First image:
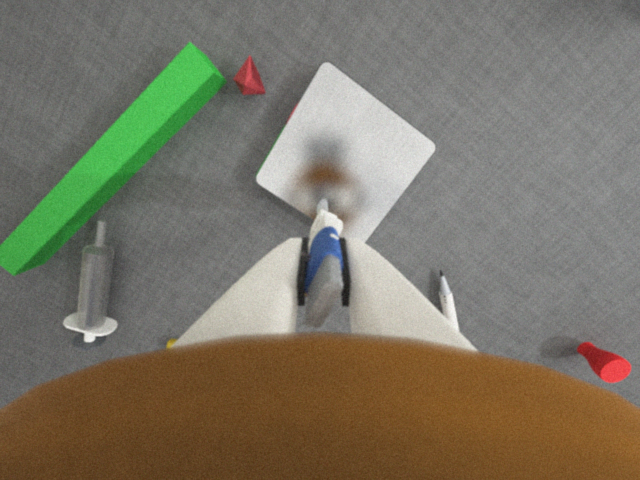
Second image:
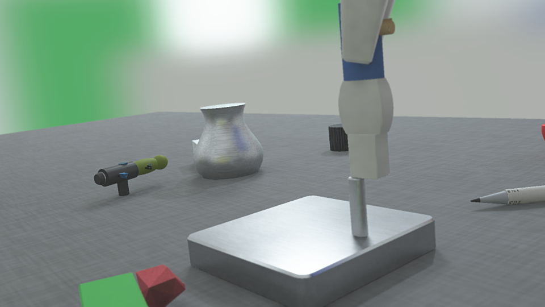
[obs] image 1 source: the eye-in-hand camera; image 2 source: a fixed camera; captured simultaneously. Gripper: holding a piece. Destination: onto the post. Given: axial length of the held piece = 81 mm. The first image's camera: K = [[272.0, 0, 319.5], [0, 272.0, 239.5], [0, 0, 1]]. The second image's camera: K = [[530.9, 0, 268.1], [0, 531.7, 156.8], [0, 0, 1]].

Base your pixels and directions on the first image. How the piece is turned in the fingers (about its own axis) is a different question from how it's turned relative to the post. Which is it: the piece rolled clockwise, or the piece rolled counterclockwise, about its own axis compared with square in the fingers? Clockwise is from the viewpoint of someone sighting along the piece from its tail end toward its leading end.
Clockwise
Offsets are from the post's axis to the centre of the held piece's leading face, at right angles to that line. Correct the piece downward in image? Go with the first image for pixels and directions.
No
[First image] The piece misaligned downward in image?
Yes
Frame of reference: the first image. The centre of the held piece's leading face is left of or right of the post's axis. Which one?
Right
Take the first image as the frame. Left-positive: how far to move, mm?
1 mm
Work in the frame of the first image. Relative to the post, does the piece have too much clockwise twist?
No.
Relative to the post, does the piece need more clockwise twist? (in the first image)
Yes.
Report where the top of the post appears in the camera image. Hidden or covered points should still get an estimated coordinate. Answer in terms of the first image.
[322, 212]
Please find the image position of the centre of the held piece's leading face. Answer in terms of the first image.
[323, 222]
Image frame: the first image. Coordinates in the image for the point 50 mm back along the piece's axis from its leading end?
[323, 257]
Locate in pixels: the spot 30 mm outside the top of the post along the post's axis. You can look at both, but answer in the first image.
[321, 227]
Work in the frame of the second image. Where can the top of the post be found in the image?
[355, 177]
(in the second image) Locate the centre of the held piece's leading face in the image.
[370, 175]
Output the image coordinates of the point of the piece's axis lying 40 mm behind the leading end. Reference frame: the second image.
[363, 69]
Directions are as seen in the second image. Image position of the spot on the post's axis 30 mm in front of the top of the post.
[350, 98]
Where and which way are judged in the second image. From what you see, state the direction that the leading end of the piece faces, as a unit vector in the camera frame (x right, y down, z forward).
[0.10, 0.98, 0.17]
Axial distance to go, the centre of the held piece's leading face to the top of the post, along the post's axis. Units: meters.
0.000 m
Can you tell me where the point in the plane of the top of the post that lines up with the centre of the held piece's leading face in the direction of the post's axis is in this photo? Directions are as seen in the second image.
[370, 176]
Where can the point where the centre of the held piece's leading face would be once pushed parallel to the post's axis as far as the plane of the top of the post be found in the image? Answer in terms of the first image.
[323, 222]
